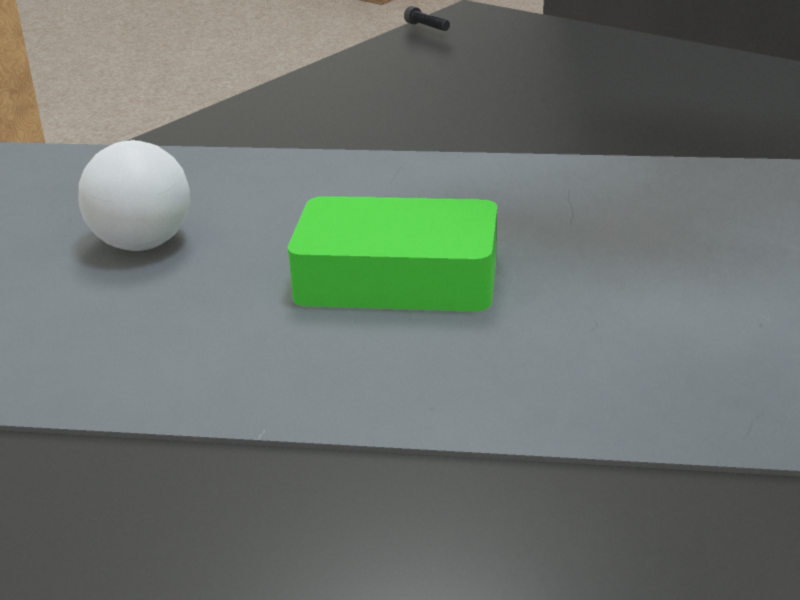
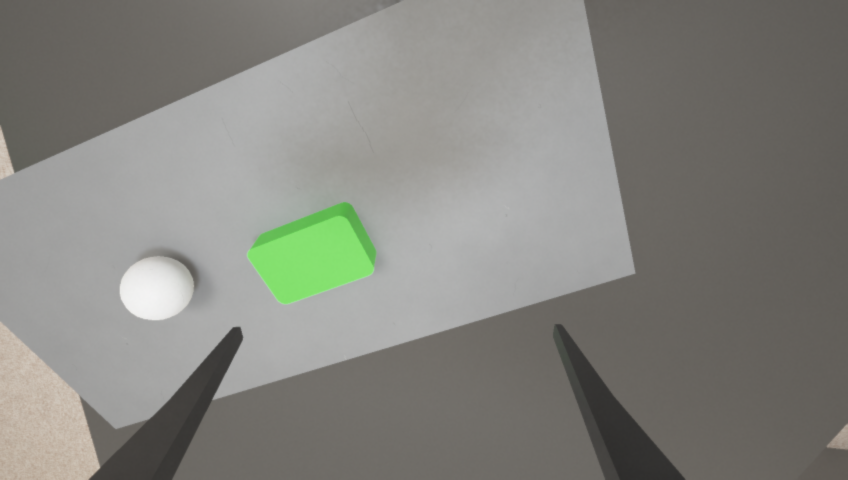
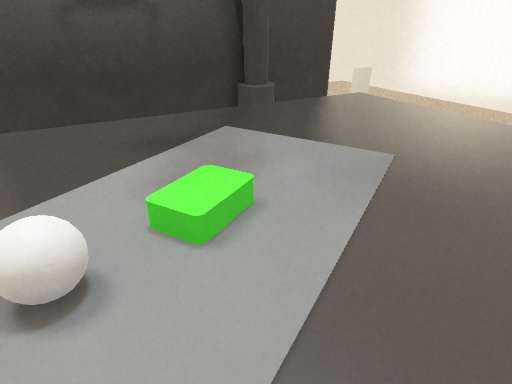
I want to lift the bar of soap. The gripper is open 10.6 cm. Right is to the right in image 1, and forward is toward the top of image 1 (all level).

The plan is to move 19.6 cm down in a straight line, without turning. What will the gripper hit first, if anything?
Nothing
